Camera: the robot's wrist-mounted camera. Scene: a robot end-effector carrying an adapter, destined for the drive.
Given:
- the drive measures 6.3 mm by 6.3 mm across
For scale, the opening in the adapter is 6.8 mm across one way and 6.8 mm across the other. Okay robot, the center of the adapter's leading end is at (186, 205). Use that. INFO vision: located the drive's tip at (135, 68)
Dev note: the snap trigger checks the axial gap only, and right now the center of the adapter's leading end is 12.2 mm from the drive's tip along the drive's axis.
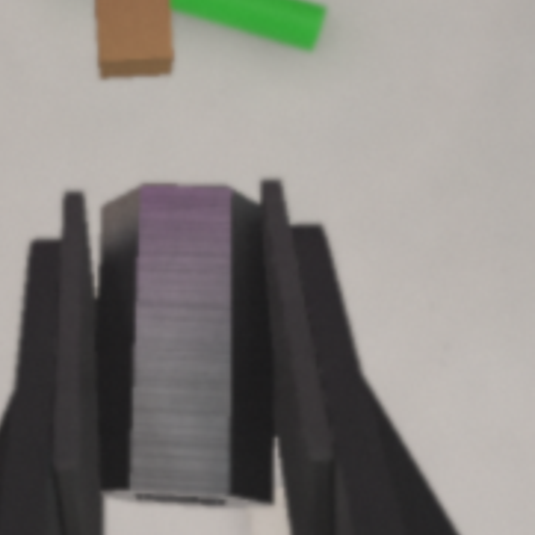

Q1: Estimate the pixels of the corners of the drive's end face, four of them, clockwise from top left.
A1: (98, 61), (174, 56), (171, 75), (98, 79)
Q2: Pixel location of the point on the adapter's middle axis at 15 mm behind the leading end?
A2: (182, 391)
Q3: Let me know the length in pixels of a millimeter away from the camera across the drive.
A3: 2.9
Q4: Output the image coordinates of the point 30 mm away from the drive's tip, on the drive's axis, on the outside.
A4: (160, 432)
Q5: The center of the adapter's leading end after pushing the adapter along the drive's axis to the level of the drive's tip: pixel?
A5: (175, 61)
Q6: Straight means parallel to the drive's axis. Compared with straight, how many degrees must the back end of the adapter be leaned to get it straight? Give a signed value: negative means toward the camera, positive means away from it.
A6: +9°
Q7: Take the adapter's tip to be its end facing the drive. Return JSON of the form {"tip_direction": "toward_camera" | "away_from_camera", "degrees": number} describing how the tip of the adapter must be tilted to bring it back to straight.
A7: {"tip_direction": "toward_camera", "degrees": 9}
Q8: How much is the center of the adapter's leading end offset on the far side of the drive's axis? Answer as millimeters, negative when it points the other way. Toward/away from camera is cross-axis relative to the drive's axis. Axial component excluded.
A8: -1.5
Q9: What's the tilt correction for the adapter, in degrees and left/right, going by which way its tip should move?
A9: 5° left
